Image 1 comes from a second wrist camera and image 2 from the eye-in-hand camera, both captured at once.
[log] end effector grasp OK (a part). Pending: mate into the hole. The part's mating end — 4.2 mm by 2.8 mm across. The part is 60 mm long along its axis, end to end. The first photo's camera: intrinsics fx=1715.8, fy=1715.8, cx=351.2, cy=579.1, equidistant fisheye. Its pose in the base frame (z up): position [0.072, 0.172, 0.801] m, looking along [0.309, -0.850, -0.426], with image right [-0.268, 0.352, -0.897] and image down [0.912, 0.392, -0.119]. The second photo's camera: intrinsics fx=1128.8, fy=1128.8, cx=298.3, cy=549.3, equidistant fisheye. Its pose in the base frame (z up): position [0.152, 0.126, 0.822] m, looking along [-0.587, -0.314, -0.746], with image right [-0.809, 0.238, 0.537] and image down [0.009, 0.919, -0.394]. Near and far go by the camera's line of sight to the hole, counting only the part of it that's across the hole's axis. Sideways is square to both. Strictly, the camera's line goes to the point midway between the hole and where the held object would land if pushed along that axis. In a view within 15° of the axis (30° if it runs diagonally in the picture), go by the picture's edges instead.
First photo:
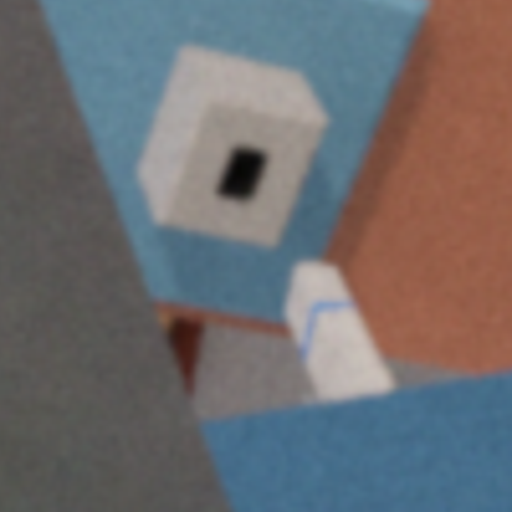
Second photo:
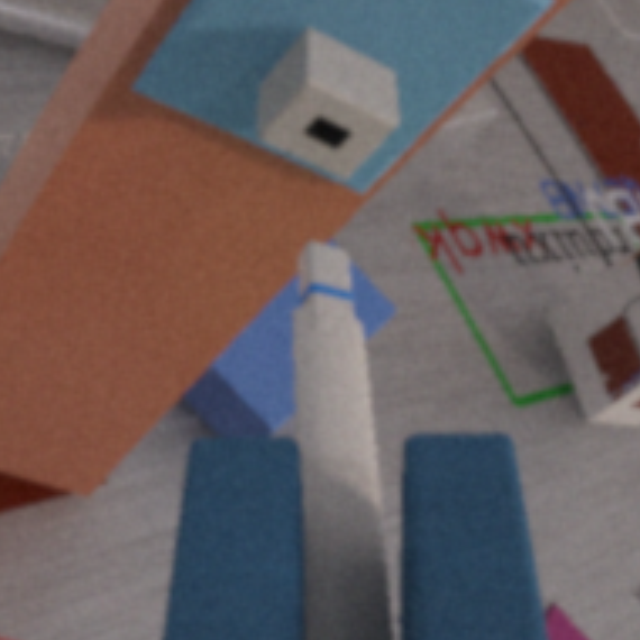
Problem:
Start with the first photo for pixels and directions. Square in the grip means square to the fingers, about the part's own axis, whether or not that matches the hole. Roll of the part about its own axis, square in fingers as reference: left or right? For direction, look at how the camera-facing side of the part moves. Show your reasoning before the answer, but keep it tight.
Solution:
Across its tip, its midline runs from [290, 289] to [331, 292]
Square in the fingers, that would run from [290, 297] to [330, 284]
So it's rolled about 26° right
=> right

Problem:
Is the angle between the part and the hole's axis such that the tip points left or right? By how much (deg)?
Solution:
1° right

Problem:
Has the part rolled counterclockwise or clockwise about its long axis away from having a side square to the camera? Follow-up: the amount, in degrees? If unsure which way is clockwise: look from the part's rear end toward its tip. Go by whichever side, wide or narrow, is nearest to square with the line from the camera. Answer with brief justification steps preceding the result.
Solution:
Across its tip, its midline runs from [290, 289] to [331, 292]
Square to the camera, that would run from [291, 299] to [330, 282]
So it's rolled about 32° clockwise
=> 32° clockwise

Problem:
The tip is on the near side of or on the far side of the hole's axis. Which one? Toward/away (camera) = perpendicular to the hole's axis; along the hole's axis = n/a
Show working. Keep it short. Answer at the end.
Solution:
The first photo: tip at [310, 290], hole at [242, 174]
The second photo: tip at [322, 255], hole at [327, 132]
Let g be the gap along the axis, d the offset away from the first photo's camera, and s the offset to the right in the first photo
s ≈ 0.8 mm
In the first photo it looks 8.8 mm out along the axis: 0.5 g + 0.87 d - 0.01 s = 8.8
In the second photo it looks 11.4 mm out along the axis: 0.65 g + 0.1 d + 0.75 s = 11.4
Solving: g = 16.5 mm, d = 0.6 mm
=> far side

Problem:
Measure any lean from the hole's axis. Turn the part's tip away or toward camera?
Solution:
toward

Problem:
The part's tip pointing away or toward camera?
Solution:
away
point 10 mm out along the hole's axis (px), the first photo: [272, 240]
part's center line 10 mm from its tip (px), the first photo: [345, 369]
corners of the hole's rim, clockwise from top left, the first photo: [233, 143], [272, 152], [251, 204], [213, 196]
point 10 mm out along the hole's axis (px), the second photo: [328, 200]
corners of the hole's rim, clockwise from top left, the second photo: [317, 114], [354, 132], [337, 151], [301, 133]
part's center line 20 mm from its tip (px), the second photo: [335, 429]
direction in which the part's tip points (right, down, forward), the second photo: [-0.04, -0.87, 0.49]
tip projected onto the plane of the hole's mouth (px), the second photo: [321, 139]
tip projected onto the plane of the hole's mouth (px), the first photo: [256, 177]
